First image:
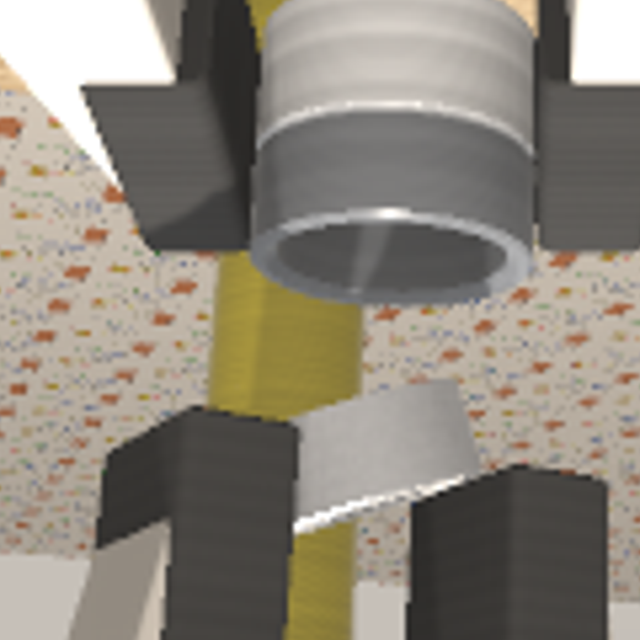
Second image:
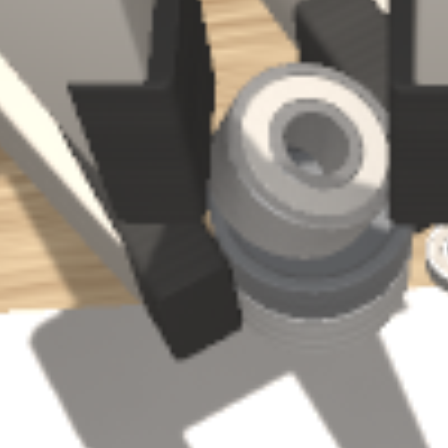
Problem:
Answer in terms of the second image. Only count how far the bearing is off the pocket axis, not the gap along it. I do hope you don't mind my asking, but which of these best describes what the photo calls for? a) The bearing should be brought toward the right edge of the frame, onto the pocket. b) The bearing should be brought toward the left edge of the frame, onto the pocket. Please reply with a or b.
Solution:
a

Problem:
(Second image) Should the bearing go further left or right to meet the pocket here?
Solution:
right

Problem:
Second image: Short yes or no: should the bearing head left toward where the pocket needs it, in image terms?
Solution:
No

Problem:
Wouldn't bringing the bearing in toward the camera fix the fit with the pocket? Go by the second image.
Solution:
No

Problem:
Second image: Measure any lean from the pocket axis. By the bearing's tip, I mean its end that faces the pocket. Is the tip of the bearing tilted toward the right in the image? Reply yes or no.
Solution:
no

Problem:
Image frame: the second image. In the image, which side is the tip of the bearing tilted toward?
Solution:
Left

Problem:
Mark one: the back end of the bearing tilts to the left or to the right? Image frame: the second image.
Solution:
right
